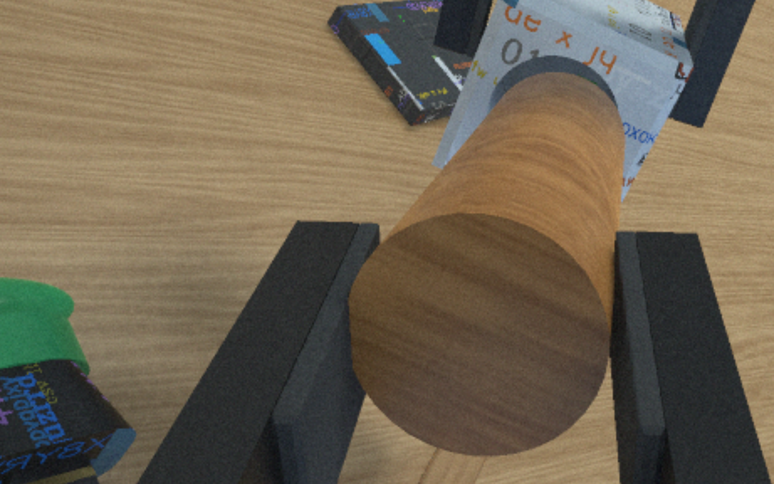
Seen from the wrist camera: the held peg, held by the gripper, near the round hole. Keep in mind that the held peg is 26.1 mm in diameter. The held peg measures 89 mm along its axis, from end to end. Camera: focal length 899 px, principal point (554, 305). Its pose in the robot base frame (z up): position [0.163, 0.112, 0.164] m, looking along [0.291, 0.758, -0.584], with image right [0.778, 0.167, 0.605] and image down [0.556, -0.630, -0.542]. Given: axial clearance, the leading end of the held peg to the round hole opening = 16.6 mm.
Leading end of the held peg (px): (556, 142)
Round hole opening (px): (552, 121)
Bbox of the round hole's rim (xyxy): [486, 55, 619, 183]
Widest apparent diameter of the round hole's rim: 133 px
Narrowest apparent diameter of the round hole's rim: 126 px
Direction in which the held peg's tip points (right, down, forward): [0.09, -0.38, 0.92]
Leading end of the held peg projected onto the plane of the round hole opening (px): (560, 113)
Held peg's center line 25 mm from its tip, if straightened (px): (548, 197)

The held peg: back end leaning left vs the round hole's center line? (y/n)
Yes

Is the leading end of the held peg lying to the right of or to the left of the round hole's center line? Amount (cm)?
0.12 cm right

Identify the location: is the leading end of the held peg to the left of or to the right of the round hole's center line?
Right

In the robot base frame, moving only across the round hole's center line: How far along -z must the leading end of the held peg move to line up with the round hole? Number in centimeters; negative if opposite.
+0.24

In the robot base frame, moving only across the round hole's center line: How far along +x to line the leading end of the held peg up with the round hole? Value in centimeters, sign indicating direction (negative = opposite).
0.00

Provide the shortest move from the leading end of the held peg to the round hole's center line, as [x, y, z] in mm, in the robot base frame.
[0.0, -0.4, -2.4]

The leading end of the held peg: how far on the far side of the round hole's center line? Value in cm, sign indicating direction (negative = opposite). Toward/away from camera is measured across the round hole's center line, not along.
-0.21

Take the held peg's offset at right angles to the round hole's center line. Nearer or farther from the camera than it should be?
nearer

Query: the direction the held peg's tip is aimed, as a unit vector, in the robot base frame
[0.12, 0.95, -0.27]

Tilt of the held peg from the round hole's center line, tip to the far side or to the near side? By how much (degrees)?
8 degrees to the far side

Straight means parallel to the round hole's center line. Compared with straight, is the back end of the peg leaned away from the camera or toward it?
Toward the camera
